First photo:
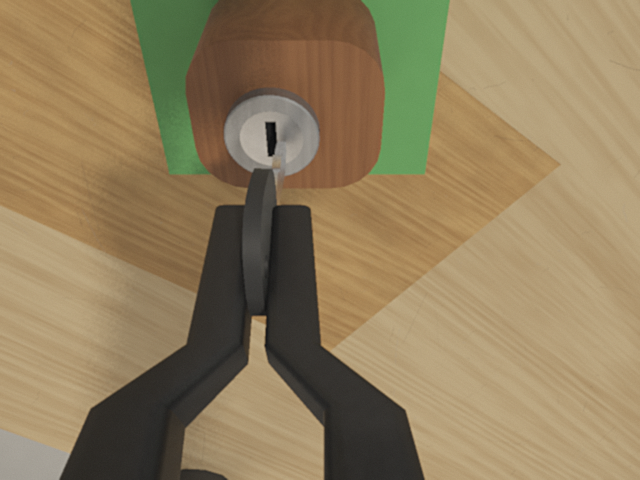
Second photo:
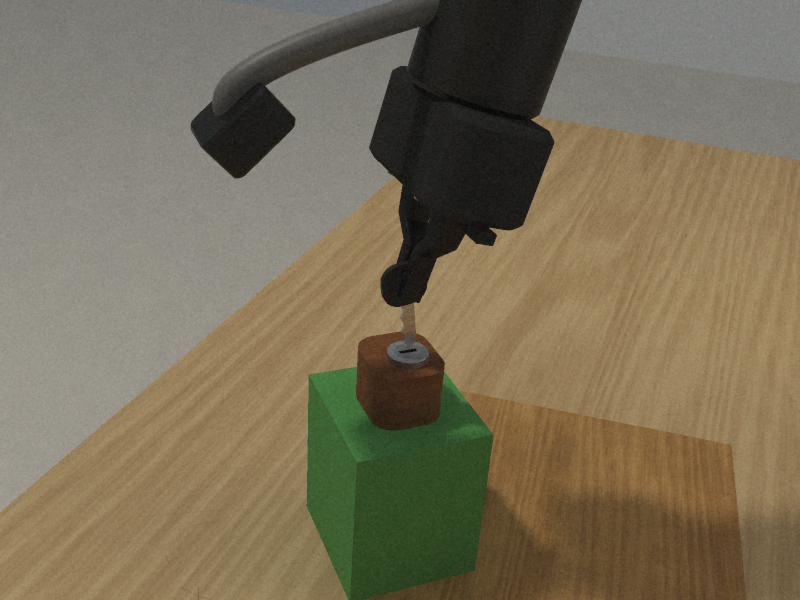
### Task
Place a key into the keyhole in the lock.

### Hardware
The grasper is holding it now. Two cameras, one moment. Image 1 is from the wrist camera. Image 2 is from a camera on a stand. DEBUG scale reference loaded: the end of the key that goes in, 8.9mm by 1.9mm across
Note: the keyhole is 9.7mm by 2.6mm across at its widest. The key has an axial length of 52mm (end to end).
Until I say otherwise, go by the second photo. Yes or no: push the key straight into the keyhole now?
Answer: No. Swing the key's back end 7° right and 5° farther from the camera, pivoting on its leading end. Shift the key 2.7 mm closer to the camera. Then guide it straight in.
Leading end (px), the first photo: [282, 146]
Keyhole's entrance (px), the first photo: [271, 139]
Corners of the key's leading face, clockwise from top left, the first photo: [278, 141], [285, 141], [286, 152], [278, 152]
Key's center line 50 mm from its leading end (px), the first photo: [254, 278]
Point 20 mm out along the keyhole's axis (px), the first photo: [265, 191]
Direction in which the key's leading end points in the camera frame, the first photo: [0.03, -0.56, 0.83]
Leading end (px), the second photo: [408, 346]
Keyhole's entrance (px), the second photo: [407, 351]
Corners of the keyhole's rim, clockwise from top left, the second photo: [398, 351], [415, 348], [417, 351], [400, 353]
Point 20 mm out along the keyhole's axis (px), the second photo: [410, 318]
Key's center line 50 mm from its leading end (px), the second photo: [402, 266]
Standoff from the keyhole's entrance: 1.4 mm
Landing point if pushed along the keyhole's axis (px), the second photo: [408, 348]
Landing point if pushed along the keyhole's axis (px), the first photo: [282, 143]
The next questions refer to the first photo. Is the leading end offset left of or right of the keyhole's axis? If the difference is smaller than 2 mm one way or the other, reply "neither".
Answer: Right
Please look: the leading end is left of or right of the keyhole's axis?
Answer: Right
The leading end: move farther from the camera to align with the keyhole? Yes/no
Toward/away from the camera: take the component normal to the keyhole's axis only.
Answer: No
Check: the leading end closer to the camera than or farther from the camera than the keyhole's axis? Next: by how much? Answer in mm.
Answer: Farther, 0.7 mm
